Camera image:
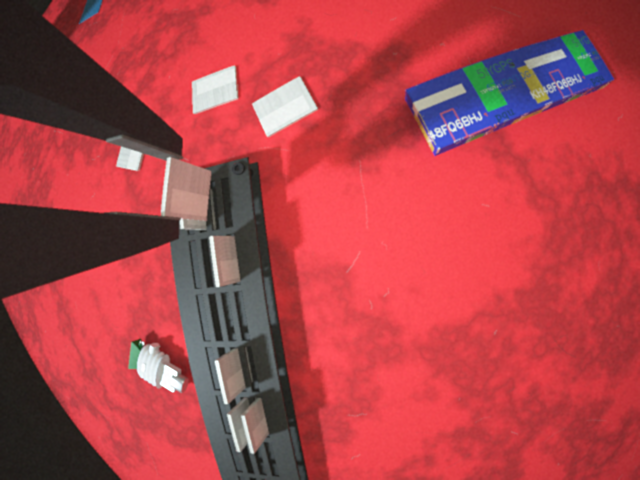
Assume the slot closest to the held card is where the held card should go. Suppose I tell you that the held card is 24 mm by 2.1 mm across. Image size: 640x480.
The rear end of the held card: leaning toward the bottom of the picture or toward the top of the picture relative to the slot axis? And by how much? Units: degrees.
0°

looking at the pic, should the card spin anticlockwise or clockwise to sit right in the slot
anticlockwise

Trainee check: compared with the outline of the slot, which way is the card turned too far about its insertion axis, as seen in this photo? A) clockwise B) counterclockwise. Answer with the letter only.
A

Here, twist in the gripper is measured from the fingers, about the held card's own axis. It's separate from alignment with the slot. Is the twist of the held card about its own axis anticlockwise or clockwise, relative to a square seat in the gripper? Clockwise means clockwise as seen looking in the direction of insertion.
Clockwise
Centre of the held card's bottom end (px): (206, 195)
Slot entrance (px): (226, 202)
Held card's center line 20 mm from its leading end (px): (182, 190)
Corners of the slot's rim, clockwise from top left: (220, 179), (227, 177), (232, 226), (225, 227)
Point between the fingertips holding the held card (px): (173, 188)
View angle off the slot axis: 30°
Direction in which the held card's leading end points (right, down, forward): [0.23, 0.00, 0.97]
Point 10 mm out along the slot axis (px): (216, 200)
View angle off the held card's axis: 33°
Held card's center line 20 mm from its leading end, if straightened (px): (182, 190)
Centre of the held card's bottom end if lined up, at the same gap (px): (208, 198)
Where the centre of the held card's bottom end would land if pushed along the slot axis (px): (225, 199)
